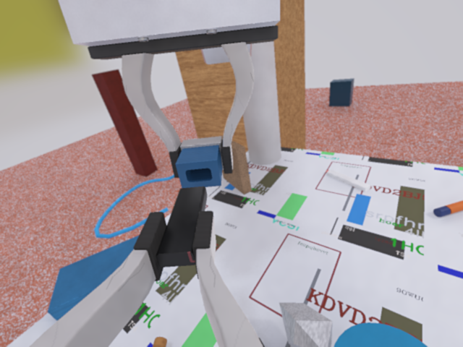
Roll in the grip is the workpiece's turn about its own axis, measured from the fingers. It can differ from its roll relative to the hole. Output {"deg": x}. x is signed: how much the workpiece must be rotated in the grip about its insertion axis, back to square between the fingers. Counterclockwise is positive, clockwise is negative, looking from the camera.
{"deg": -4.9}
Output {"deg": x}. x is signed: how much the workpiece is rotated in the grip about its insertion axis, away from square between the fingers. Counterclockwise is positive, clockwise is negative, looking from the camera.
{"deg": 4.9}
